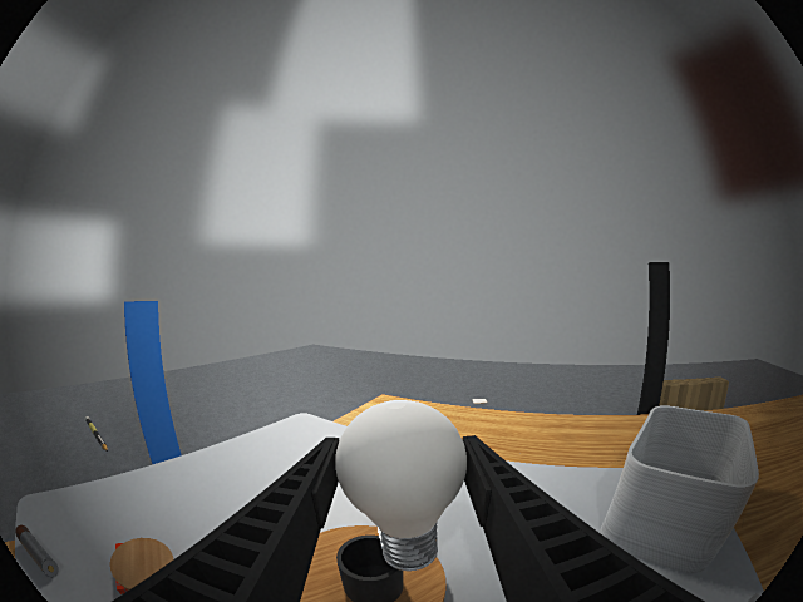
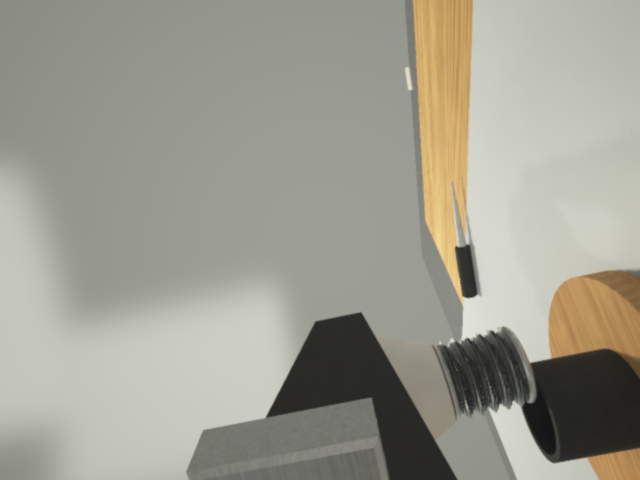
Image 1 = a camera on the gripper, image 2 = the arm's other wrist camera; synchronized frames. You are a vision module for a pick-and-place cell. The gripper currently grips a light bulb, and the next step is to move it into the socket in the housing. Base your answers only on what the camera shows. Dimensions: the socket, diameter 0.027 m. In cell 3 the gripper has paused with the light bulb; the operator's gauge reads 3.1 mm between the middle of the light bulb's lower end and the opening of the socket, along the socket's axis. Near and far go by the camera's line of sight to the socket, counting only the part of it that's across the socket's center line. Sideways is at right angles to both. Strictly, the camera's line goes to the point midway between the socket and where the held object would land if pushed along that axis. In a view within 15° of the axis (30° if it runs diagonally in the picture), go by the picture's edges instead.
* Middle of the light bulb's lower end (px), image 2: [519, 362]
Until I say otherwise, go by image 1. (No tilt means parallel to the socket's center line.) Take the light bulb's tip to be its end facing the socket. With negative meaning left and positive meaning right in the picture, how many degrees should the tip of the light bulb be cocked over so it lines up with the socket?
-4°
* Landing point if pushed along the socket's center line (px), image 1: [410, 556]
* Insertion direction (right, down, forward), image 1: [0.01, 1.00, 0.02]
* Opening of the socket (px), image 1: [369, 556]
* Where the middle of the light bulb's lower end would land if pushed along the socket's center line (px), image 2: [528, 361]
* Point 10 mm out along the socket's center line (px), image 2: [505, 417]
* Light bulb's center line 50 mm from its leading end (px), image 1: [402, 475]
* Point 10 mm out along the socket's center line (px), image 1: [368, 544]
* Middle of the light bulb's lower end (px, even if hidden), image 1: [410, 552]
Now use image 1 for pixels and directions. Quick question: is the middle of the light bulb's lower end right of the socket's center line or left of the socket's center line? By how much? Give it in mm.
Right, 19.1 mm
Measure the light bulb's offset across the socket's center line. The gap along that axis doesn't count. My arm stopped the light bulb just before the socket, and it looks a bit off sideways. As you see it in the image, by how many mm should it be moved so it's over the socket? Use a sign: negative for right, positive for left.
+19.1 mm
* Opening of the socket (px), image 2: [535, 411]
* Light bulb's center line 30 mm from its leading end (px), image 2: [430, 385]
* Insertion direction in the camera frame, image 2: [0.98, -0.21, -0.06]
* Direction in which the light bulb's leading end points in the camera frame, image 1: [0.07, 1.00, 0.02]
